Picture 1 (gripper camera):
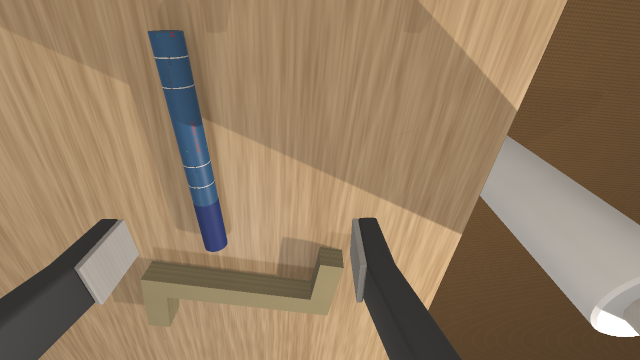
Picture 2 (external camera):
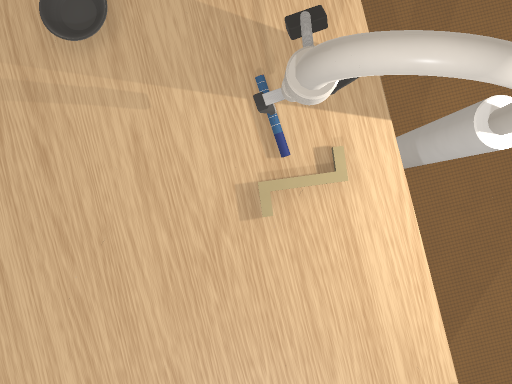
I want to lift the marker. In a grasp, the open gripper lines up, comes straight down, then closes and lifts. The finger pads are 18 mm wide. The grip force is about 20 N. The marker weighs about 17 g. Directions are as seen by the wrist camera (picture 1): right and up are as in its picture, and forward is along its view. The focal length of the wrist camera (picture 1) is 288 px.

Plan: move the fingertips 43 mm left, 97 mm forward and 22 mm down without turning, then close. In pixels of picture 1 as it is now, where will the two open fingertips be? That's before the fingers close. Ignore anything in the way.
(160, 240) and (278, 239)

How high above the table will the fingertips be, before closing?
8 mm

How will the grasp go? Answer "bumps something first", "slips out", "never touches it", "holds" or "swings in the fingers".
holds
